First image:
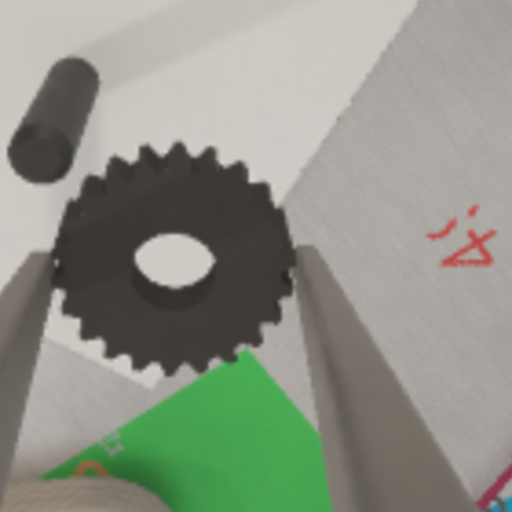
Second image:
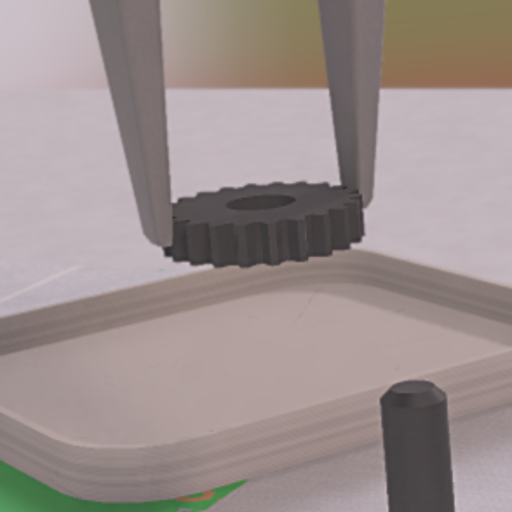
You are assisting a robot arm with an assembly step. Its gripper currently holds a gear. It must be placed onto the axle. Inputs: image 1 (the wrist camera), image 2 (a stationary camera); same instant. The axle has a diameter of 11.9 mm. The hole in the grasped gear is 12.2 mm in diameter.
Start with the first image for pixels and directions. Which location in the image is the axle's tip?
(39, 158)
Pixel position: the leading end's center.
(174, 250)
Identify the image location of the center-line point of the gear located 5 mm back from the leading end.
(173, 266)
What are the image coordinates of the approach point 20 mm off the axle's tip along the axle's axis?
(18, 204)
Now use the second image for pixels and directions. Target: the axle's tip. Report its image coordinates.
(412, 386)
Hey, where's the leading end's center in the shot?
(263, 243)
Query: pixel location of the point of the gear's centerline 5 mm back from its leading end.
(261, 214)
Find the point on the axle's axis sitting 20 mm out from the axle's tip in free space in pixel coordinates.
(404, 276)
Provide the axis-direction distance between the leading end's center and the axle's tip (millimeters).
29.8
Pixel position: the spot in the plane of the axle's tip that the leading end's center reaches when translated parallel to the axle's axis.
(278, 410)
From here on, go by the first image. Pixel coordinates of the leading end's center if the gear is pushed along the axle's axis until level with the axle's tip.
(178, 175)
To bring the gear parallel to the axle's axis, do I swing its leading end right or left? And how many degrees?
0.0°
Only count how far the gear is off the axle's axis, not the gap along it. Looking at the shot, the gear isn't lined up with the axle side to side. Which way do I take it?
Left
